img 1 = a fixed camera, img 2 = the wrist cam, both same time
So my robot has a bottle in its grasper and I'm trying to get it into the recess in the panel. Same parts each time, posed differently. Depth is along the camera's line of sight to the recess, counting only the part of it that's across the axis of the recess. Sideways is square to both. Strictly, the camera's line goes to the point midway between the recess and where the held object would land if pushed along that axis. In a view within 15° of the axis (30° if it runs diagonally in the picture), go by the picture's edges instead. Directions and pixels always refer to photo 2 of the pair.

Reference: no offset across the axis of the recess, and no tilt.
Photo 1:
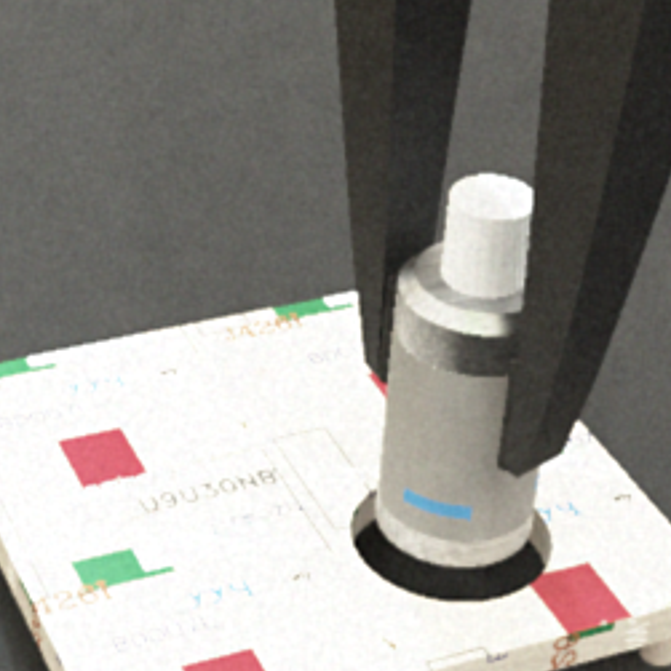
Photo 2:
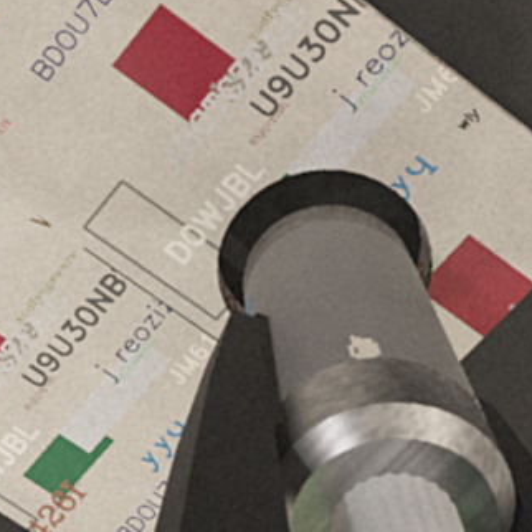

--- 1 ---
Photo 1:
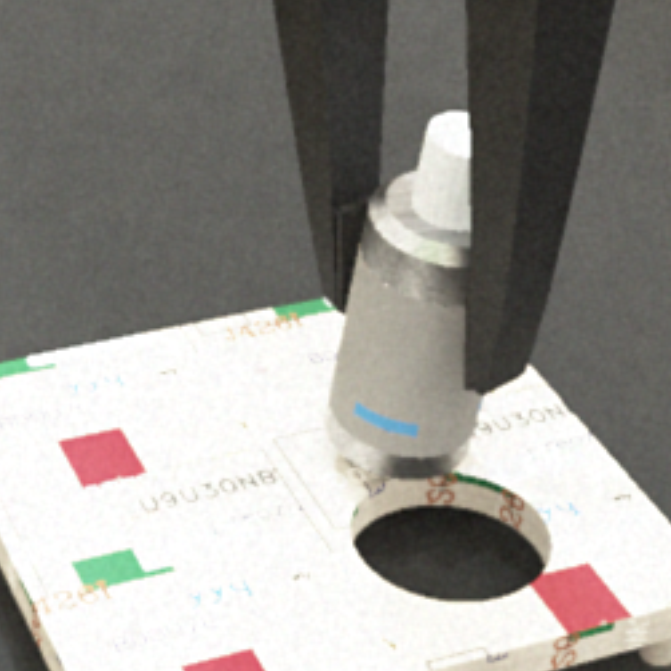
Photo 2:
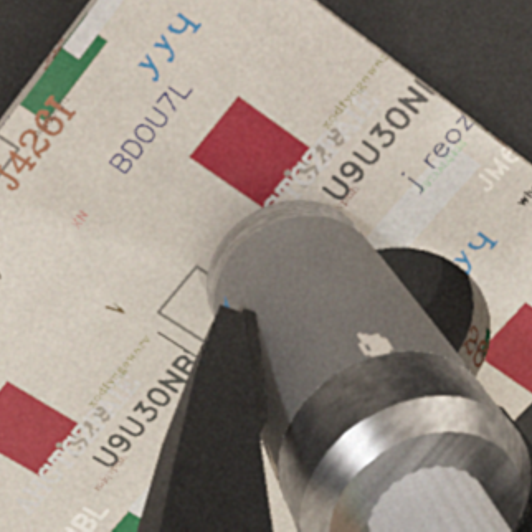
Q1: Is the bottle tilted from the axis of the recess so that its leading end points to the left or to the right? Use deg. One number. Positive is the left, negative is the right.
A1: +5.9

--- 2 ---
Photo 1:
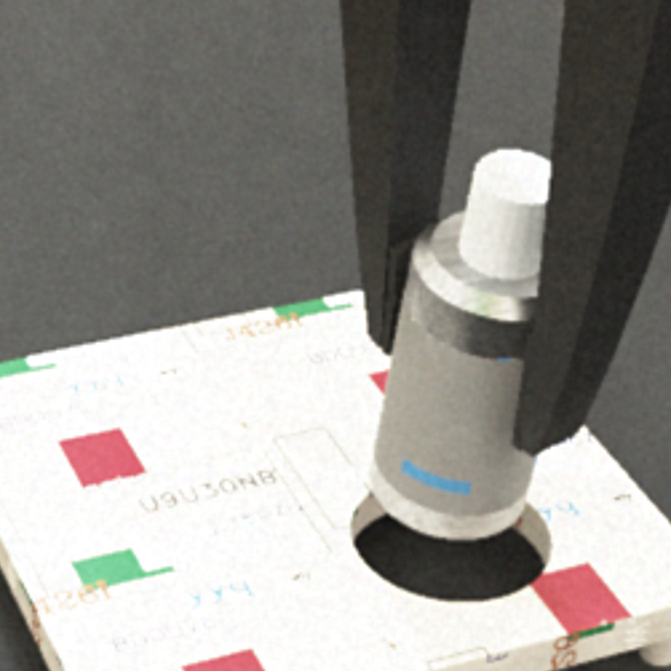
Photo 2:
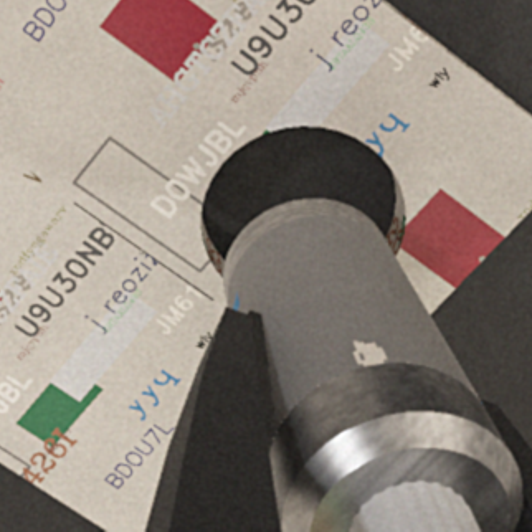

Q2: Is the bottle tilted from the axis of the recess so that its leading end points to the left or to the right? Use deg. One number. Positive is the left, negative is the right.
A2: +5.2

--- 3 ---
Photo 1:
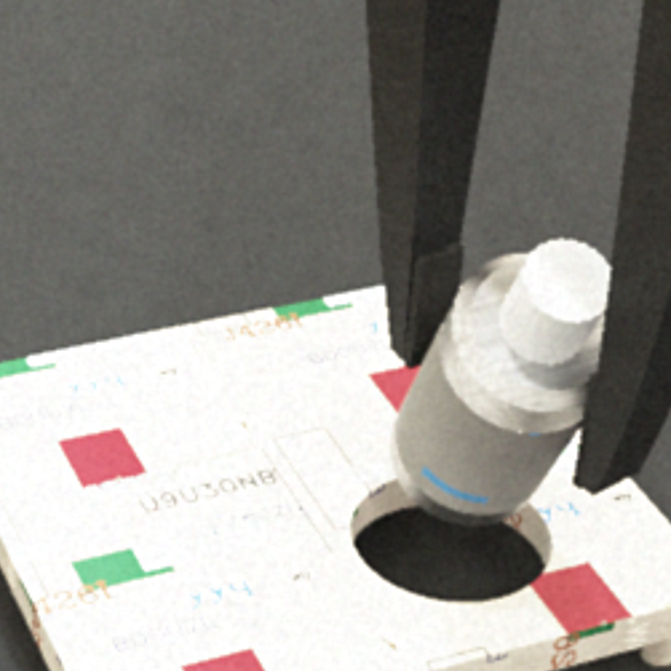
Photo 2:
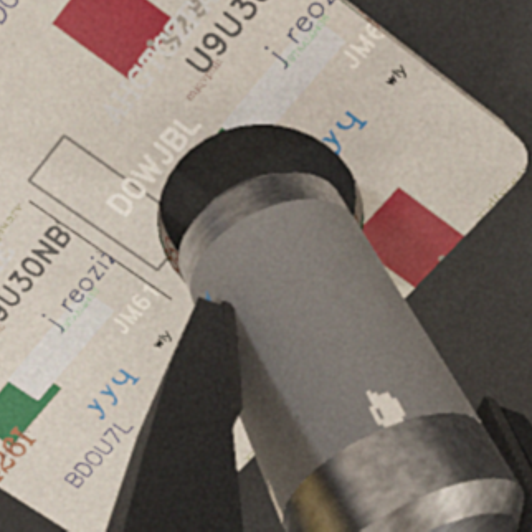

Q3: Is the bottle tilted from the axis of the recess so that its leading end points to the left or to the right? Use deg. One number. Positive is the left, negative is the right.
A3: +15.7
